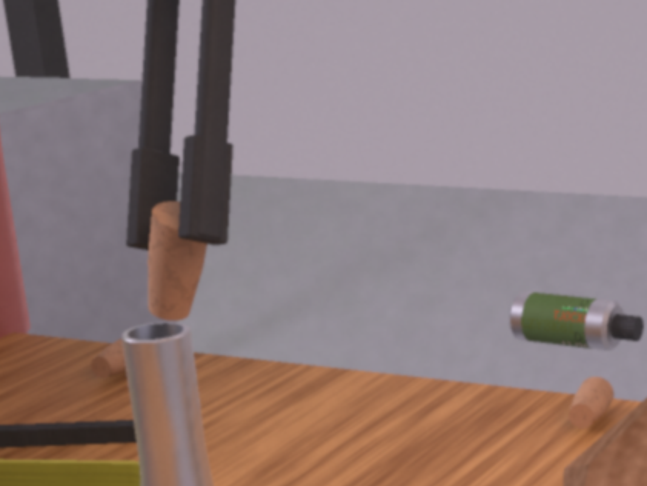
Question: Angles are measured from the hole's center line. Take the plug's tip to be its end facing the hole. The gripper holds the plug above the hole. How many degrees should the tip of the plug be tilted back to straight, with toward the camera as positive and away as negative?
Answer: +17°
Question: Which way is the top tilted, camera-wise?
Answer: Toward the camera.
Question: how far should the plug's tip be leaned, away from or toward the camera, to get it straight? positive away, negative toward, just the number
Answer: -17°
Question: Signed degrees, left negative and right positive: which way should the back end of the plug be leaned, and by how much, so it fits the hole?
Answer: -13°
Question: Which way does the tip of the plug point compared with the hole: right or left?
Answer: Left
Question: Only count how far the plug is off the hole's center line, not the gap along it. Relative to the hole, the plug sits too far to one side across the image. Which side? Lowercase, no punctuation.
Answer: right
